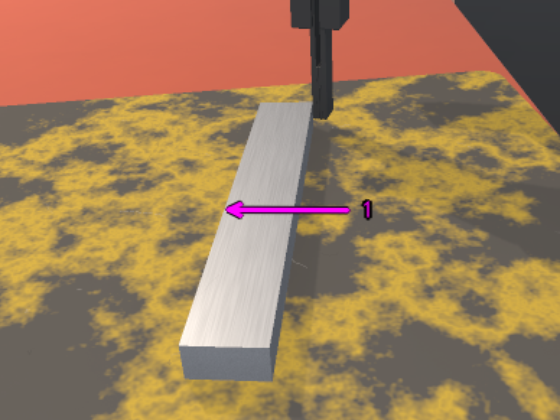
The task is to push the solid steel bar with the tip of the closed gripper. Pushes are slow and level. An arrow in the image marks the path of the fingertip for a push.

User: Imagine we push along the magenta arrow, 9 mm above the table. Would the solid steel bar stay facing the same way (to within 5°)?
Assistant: No
